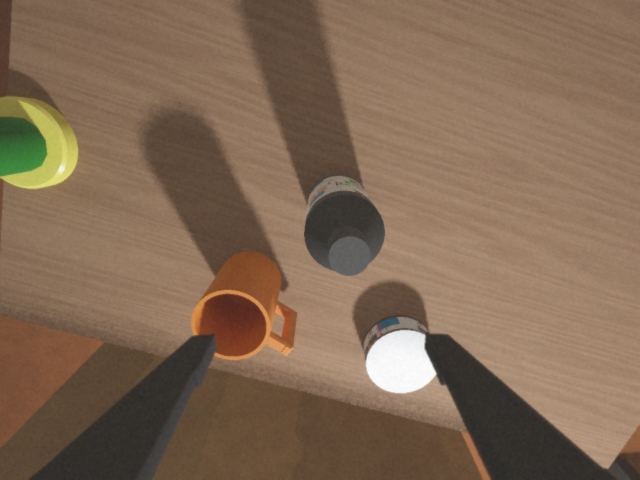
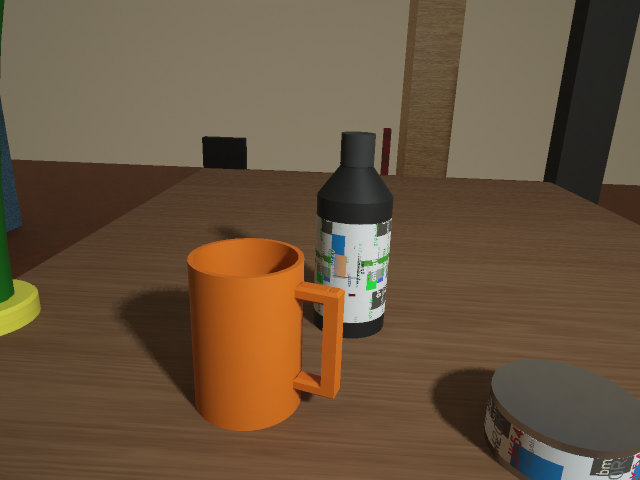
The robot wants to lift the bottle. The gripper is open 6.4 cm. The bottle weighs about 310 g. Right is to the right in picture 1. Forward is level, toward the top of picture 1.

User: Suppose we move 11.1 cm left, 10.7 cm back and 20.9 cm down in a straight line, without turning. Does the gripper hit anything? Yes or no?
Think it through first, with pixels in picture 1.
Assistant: Path of the gripper's tip: (320, 340) to (201, 314)
Height above the table: 30.1 cm to 9.2 cm
Nothing is in the way.
Answer: No
